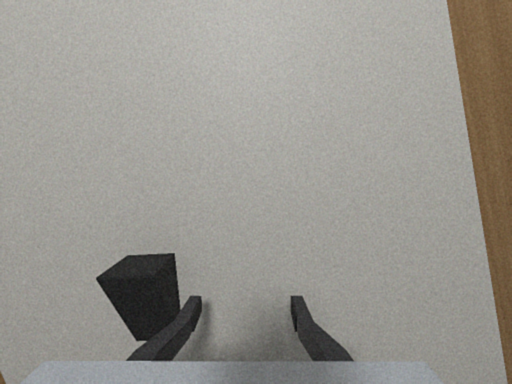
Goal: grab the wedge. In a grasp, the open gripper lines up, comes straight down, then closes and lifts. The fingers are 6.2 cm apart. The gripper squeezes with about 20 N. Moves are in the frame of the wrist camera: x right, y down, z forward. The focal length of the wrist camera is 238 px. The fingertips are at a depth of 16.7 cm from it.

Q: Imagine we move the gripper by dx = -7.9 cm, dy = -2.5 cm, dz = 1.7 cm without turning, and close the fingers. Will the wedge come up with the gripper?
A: Yes
